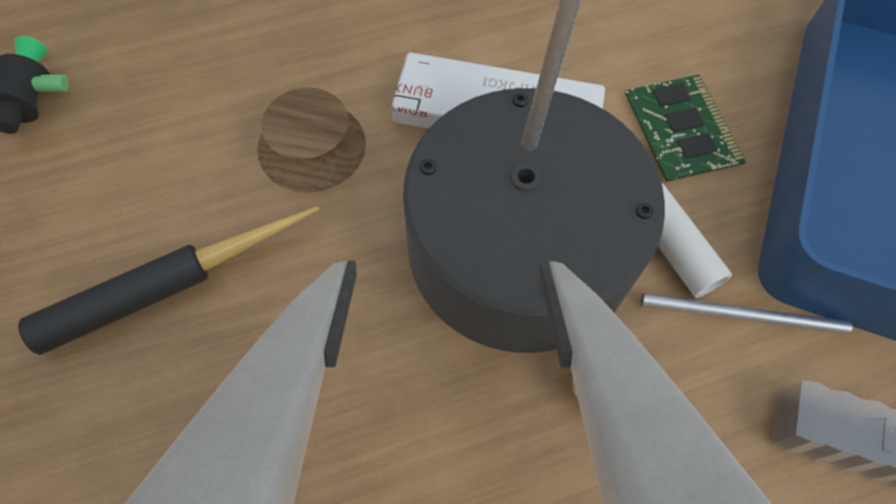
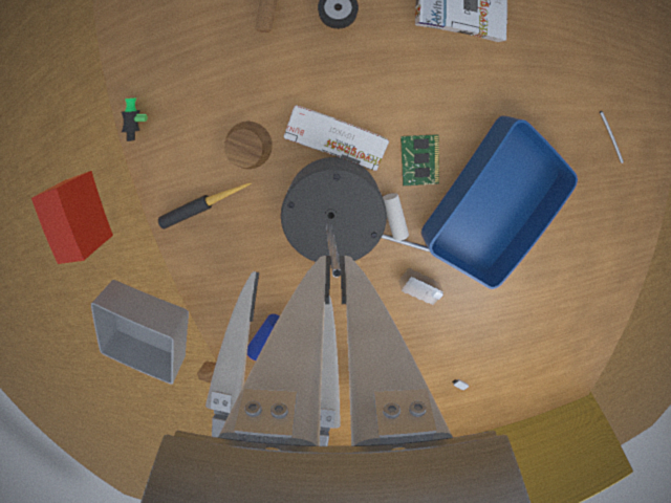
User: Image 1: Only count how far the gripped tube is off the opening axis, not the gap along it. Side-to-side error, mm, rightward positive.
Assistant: -1.3 mm
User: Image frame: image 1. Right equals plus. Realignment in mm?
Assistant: 1.3 mm
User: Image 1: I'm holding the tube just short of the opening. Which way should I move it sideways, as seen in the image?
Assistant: Right.
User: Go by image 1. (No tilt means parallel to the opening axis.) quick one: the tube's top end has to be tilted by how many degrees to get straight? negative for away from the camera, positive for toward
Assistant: +5°
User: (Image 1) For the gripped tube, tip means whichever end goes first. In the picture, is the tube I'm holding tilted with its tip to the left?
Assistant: Yes
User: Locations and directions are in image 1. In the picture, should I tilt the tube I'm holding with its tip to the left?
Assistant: No
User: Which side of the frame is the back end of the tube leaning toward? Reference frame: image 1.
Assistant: Right
